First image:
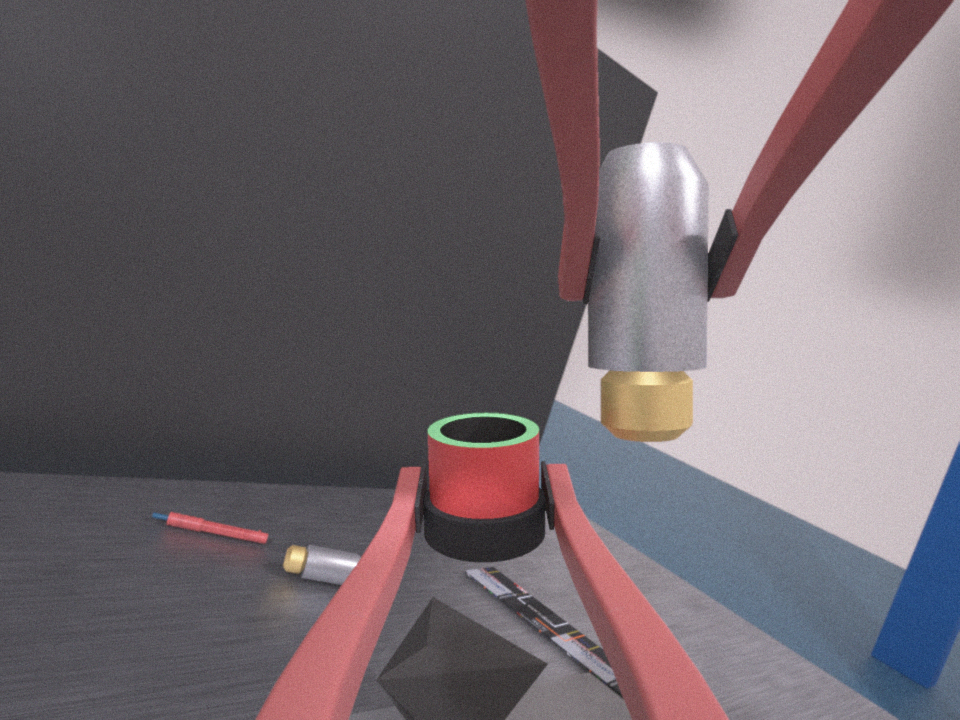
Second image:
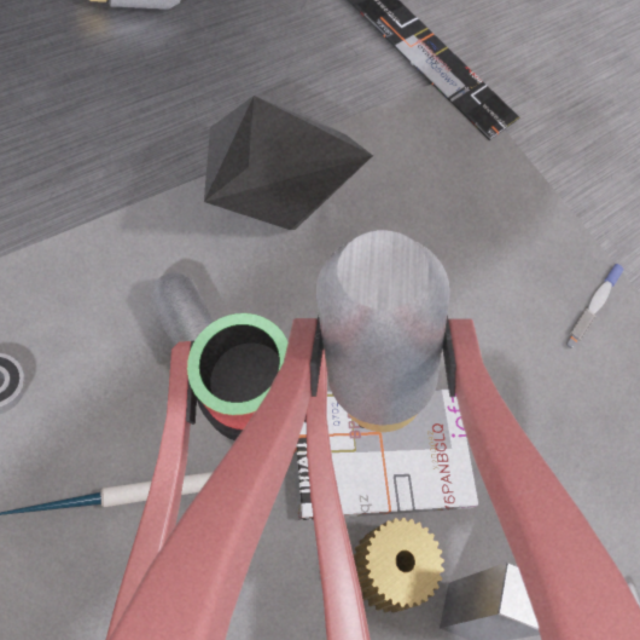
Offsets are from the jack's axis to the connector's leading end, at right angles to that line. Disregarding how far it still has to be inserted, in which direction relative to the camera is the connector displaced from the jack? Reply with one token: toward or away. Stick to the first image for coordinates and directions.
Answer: toward

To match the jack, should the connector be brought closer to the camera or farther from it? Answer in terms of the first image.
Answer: Farther

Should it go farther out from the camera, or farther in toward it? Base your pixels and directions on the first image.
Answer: Farther out from the camera, 4.5 mm.

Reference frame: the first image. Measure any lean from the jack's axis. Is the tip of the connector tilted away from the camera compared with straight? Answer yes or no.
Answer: no

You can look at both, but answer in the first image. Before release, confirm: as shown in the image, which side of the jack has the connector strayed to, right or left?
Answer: Right

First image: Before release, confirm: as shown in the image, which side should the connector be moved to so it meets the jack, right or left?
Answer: Left

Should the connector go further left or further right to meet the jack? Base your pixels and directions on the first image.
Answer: left
